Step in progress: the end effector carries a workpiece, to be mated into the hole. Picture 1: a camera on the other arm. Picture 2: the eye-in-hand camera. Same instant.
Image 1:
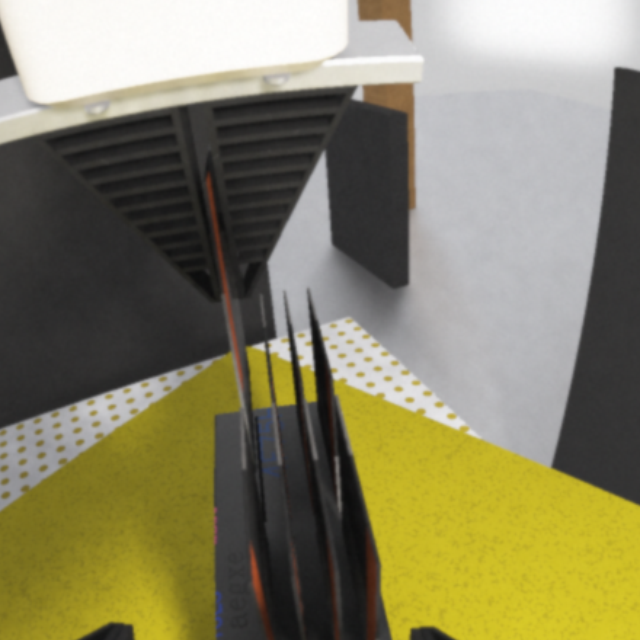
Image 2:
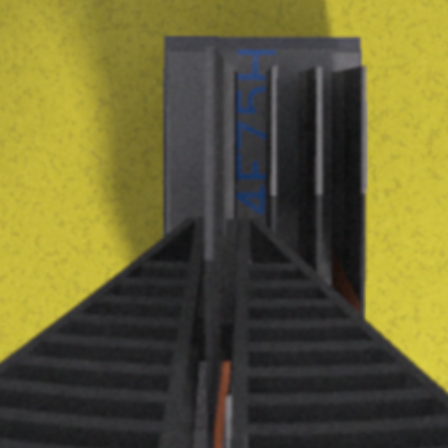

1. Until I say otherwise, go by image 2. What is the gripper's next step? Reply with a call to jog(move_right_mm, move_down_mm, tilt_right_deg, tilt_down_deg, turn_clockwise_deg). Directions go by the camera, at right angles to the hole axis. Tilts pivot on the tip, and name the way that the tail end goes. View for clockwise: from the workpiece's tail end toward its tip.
jog(0.0, 0.1, 0, 0, 0)
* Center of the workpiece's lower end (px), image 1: (251, 416)
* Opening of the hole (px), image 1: (260, 464)
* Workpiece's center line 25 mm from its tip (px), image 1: (240, 352)
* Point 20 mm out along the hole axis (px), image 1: (252, 419)
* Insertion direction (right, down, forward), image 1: [0.08, 0.79, 0.61]
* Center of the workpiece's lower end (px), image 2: (232, 194)
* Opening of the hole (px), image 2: (234, 183)
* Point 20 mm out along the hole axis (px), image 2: (232, 194)
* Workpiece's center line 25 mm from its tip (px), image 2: (228, 212)
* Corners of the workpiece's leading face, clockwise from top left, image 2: (230, 75), (234, 75), (234, 308), (230, 308)
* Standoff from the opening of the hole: 21.3 mm
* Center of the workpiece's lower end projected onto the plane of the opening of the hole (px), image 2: (234, 182)
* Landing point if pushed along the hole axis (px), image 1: (259, 464)
